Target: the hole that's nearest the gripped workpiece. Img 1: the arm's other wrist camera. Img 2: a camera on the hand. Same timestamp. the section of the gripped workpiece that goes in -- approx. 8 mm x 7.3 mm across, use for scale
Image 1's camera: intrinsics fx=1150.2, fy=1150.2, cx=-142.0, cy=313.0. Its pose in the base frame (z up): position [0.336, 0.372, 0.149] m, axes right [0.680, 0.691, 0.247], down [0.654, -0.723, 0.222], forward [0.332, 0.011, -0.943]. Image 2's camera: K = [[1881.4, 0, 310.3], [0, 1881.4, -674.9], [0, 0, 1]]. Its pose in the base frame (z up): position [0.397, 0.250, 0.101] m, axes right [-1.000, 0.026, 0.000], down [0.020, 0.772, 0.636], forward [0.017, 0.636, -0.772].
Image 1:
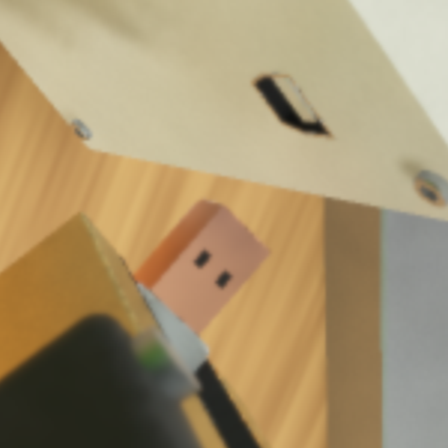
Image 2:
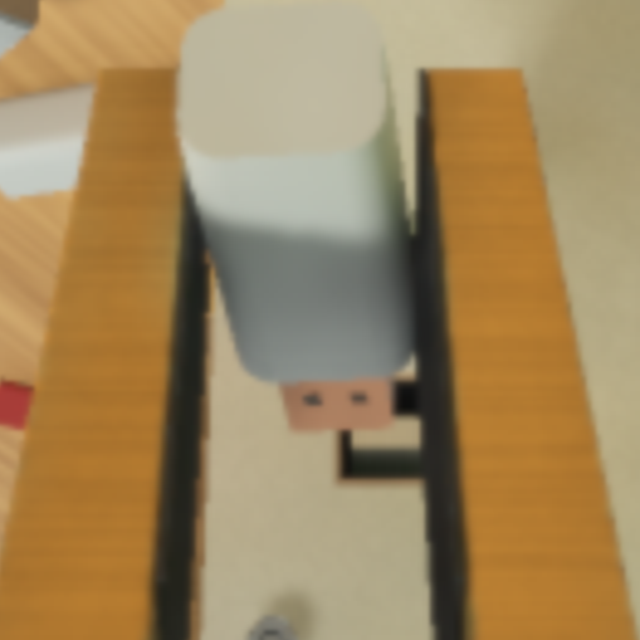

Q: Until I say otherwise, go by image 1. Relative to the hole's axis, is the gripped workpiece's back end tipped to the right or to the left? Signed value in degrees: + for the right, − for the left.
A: 4
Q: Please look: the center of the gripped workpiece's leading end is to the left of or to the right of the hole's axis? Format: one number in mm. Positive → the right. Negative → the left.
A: 4.4
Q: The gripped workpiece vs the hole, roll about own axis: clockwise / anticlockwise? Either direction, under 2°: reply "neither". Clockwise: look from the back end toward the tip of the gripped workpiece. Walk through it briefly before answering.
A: Across its tip, its midline runs from (207, 198) to (253, 244)
Matched to the hole, that would run from (207, 198) to (253, 244)
So it's rolled about 0°
Final answer: neither
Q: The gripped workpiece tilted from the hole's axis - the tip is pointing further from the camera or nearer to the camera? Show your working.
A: If it were straight, the gripped workpiece would be seen about 73° from end-on
It's seen about 78° from end-on
Its back end leans 78 - 73 = 5° further from the camera, so its tip points nearer to the camera
Final answer: Nearer
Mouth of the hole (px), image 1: (288, 104)
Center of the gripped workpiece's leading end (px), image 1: (230, 221)
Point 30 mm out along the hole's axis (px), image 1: (92, 301)
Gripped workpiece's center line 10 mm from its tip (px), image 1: (169, 292)
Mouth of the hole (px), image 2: (389, 428)
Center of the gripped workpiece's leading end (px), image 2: (342, 381)
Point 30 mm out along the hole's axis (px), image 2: (400, 265)
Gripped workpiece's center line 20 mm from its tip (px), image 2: (316, 256)
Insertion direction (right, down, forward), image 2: [0.00, 0.77, 0.64]
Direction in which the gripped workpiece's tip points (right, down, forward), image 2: [0.10, 0.79, 0.60]
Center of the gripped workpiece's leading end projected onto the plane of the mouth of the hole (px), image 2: (340, 449)
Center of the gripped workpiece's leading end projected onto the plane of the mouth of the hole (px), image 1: (318, 133)
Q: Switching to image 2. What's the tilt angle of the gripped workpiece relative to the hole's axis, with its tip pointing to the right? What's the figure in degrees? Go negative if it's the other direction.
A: 6
